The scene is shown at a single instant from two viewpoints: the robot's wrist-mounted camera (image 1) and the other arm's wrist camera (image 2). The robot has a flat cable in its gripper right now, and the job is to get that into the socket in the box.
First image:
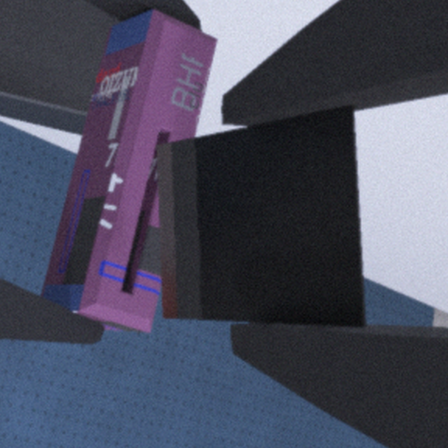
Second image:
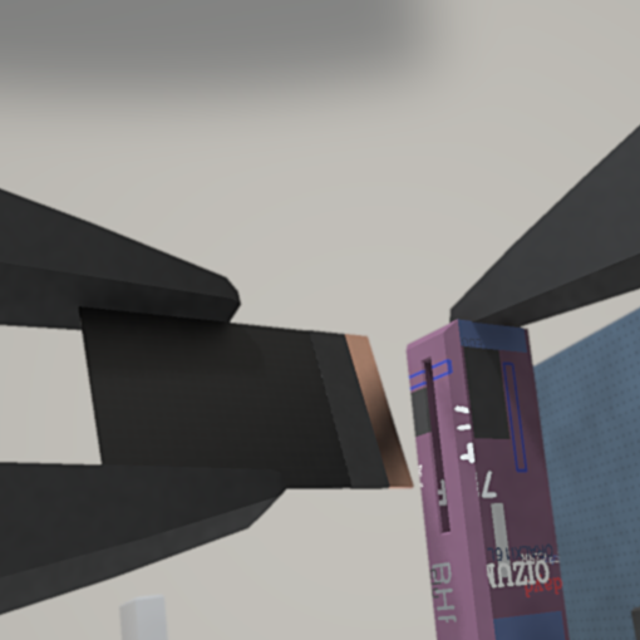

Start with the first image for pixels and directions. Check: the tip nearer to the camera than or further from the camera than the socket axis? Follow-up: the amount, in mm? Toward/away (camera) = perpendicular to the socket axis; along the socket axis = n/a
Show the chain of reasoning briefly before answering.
The first image: tip at (161, 230), socket at (147, 209)
The second image: tip at (388, 409), socket at (435, 444)
Let g be the gap along the axis, d the offset away from the first image's camera, and s the offset downward in the first image
s ≈ 3.4 mm
In the first image it looks 1.7 mm out along the axis: 0.52 g + 0.86 d - 0.02 s = 1.7
In the second image it looks 6.7 mm out along the axis: 0.79 g + 0.51 d + 0.35 s = 6.7
Solving: g = 9.3 mm, d = -3.5 mm
Final answer: nearer, 3.5 mm
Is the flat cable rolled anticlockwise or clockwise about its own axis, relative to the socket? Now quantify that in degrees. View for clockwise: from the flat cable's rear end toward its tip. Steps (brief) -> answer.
Across its tip, its midline runs from (158, 147) to (164, 315)
Matched to the socket, that would run from (179, 152) to (142, 312)
So it's rolled about 18° anticlockwise
Final answer: anticlockwise, 18 degrees
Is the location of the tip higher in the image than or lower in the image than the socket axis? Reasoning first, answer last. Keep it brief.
Tip at (161, 230), socket at (147, 209)
Gap along the axis ≈ 9.4 mm
Pushed straight in, it lands at (128, 233)
Its miss has a component of 22.4 px toward the bottom of the picture
Scale that way ≈ 6.57 px/mm
Offset = 22.4 / 6.57 = 3.4 mm
Final answer: lower
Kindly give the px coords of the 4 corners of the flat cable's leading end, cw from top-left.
(156, 147), (160, 147), (166, 315), (162, 315)
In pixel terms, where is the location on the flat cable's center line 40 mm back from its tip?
(346, 215)
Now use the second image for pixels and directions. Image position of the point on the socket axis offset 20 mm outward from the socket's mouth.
(319, 442)
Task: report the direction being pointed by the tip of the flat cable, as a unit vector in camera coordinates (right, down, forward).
[0.82, 0.02, 0.57]
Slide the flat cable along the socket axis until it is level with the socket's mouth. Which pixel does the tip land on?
(440, 412)
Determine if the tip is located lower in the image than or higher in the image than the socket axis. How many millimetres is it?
higher, 4.9 mm
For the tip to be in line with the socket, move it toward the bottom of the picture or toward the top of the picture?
down
